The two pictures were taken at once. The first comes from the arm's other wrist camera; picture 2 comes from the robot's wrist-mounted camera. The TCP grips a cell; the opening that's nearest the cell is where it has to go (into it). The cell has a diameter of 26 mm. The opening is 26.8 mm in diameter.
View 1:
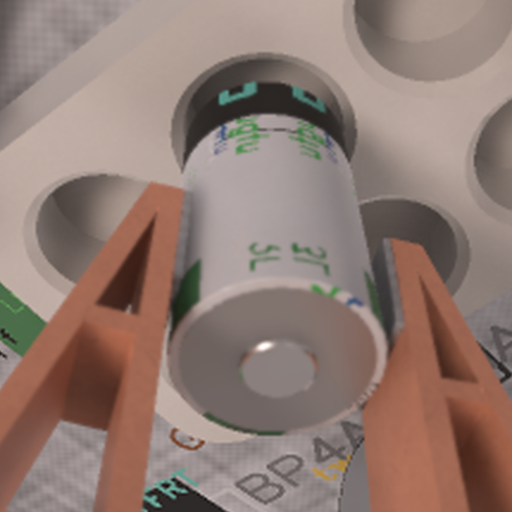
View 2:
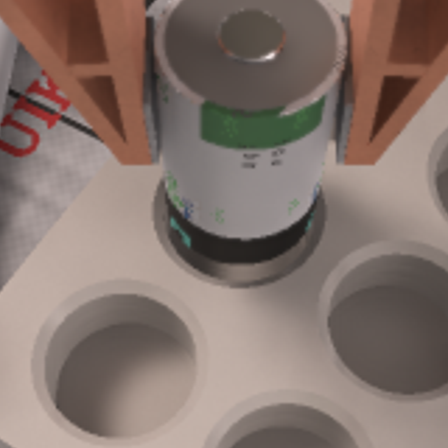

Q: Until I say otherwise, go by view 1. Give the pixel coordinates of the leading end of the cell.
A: (264, 152)

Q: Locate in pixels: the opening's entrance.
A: (263, 136)

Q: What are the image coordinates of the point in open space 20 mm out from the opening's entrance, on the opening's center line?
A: (266, 204)

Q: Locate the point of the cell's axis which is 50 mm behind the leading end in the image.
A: (278, 364)

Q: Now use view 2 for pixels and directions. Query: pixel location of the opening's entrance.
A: (239, 209)

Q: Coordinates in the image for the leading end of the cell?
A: (240, 199)

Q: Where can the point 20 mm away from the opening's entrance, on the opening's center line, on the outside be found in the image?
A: (241, 158)

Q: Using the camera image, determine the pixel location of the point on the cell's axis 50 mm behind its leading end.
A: (251, 39)

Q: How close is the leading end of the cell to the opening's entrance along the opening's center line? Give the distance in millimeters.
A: 5 mm

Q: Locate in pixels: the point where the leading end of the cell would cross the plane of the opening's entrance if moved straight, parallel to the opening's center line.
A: (240, 210)

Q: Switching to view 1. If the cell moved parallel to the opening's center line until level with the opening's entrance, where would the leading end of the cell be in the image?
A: (264, 137)

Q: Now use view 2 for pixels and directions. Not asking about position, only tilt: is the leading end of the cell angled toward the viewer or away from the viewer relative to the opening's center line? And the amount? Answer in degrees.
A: toward, 1°

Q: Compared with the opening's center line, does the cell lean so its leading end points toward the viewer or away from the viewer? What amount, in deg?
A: toward, 1°
